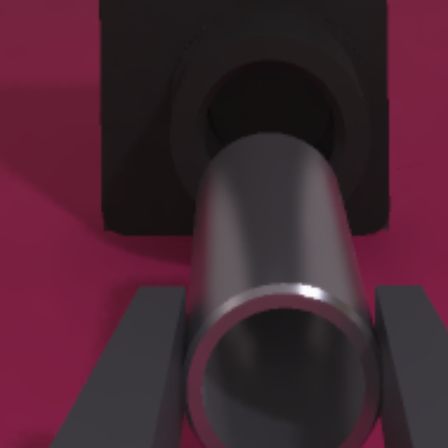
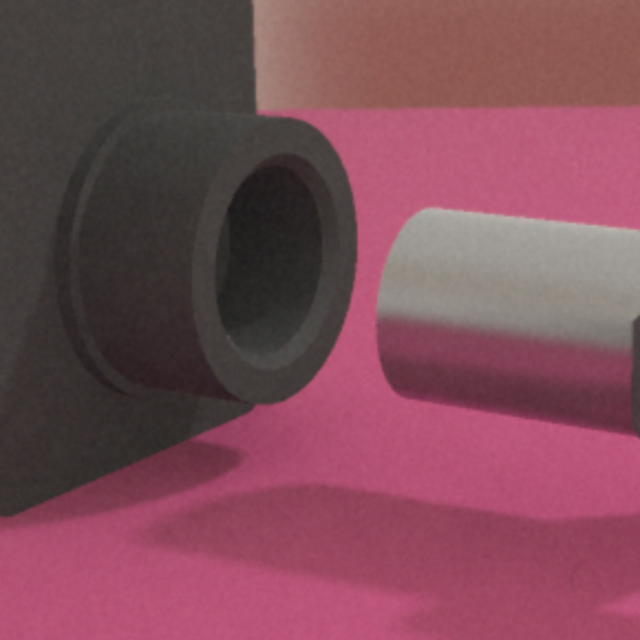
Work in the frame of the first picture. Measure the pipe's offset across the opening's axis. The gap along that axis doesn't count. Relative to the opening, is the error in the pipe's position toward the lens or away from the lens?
Away from the lens
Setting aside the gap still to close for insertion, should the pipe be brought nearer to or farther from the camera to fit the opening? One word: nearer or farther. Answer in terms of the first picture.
nearer
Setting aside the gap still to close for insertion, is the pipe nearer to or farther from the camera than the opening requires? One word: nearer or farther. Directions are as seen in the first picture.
farther
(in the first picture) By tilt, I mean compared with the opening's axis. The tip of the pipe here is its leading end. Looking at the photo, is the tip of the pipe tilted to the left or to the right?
To the left.
